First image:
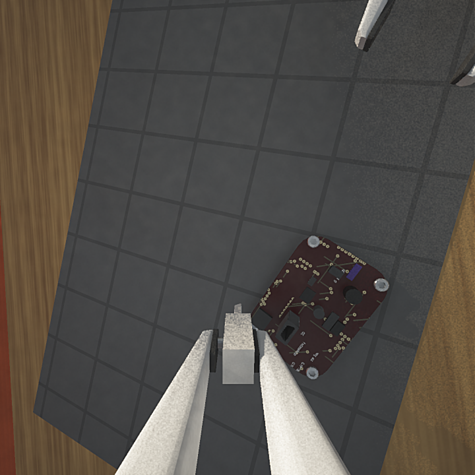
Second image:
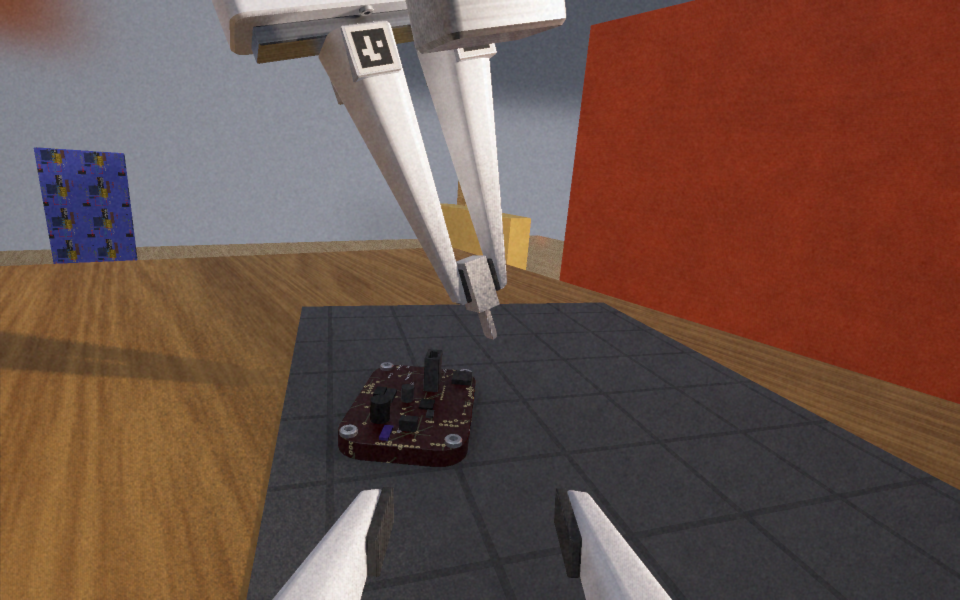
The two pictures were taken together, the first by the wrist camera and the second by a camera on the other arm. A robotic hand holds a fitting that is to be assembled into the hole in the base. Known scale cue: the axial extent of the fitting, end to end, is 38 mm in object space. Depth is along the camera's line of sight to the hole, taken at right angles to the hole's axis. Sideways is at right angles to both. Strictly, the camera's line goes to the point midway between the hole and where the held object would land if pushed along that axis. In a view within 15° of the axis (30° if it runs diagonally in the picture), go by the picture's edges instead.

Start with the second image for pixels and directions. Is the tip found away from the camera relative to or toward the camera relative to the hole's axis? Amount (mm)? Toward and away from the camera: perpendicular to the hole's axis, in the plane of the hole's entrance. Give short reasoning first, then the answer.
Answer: The second image: tip at (492, 337), hole at (433, 354)
The first image: tip at (237, 309), hole at (286, 332)
Let g be the gap along the axis, d the offset away from the second image's camera, and s the offset to the right in the second image
s ≈ 26.2 mm
In the second image it looks 8.8 mm out along the axis: 0.92 g + 0.38 d - 0.02 s = 8.8
In the first image it looks -3.3 mm out along the axis: 0.38 g + 0.87 d - 0.31 s = -3.3
Solving: g = 9.6 mm, d = 1.4 mm
So: Away, 1.4 mm
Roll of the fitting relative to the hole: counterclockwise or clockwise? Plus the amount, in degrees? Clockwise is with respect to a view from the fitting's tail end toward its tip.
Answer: Counterclockwise, 31°
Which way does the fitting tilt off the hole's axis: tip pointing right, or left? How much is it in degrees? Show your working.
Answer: Tip at (492, 337)
30 mm back along its center line: (473, 275)
If it were straight, that would be at (497, 273)
The difference has a component of 23.7 px left
At about 2.25 px/mm, that's 23.7 / 2.25 = 10.5 mm
Its tail end leans asin(10.5 / 30) = 20° that way, so its tip points right
So: Right, 20°
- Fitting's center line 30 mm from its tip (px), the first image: (238, 351)
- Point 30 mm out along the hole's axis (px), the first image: (280, 363)
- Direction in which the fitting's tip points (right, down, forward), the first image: [-0.01, -0.19, 0.98]
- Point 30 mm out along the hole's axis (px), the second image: (437, 291)
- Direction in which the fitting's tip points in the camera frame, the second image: [0.28, 0.93, 0.23]
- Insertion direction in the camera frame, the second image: [-0.07, 0.96, 0.27]
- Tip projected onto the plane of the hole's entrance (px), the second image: (490, 357)
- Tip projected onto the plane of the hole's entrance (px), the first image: (242, 304)
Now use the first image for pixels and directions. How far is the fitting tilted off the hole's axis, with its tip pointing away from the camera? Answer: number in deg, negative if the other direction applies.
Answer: -3
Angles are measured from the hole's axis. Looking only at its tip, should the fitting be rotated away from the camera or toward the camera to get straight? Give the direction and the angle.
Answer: Away from the camera, 3°
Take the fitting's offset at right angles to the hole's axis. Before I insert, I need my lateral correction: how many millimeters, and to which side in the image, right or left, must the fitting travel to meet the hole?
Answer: 26.2 mm, right
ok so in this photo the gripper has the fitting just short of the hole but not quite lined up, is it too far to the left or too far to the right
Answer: too far to the left
